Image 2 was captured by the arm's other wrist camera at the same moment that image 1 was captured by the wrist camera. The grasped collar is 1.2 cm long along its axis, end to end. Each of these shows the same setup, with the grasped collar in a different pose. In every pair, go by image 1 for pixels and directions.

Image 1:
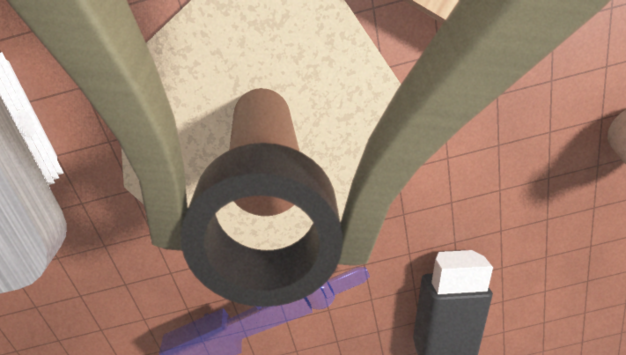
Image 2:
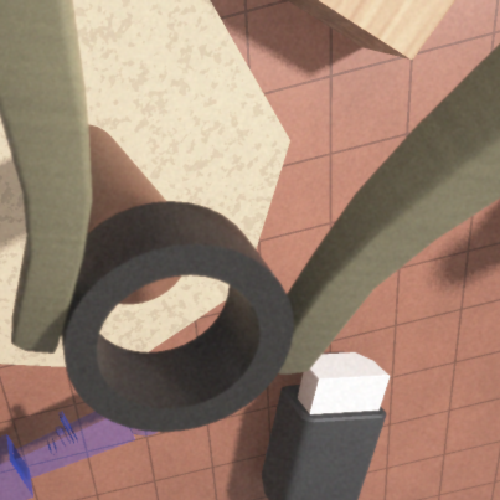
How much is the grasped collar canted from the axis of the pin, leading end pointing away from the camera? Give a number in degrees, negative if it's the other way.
-3
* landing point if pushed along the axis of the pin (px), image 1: [264, 181]

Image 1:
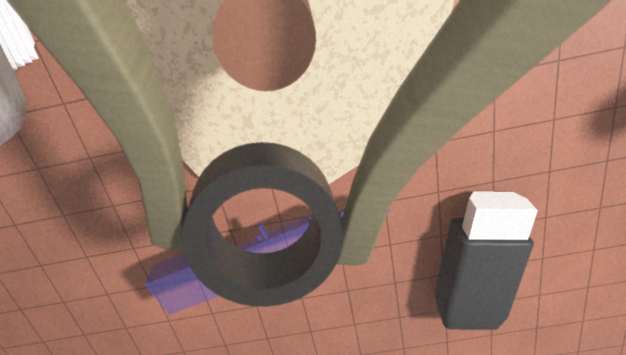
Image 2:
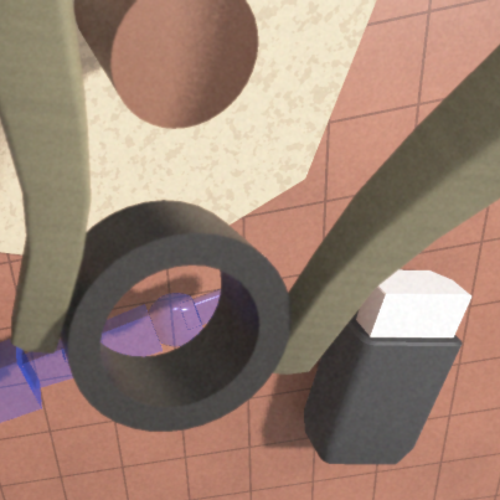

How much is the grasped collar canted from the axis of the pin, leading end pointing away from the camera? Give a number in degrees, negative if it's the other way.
6
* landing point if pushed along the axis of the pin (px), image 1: [263, 199]

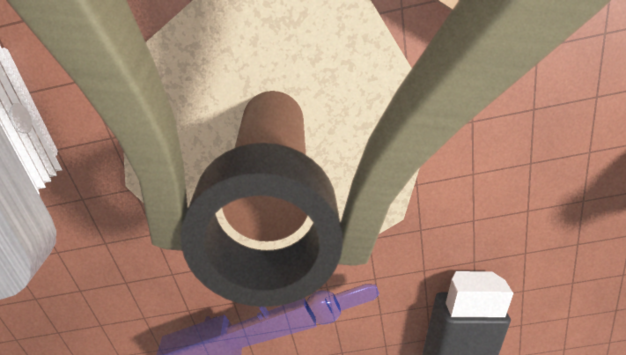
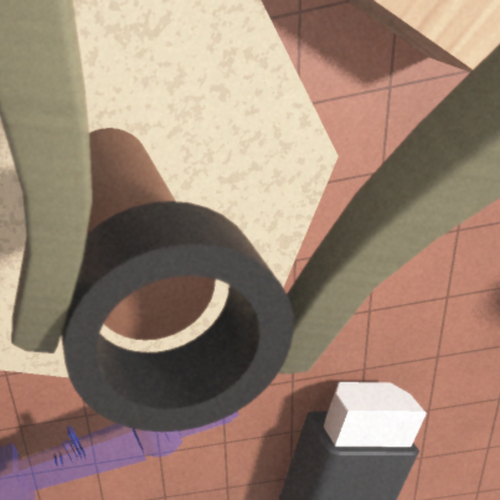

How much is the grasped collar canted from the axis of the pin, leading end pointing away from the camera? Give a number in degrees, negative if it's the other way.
0
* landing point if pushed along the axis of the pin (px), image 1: [266, 203]
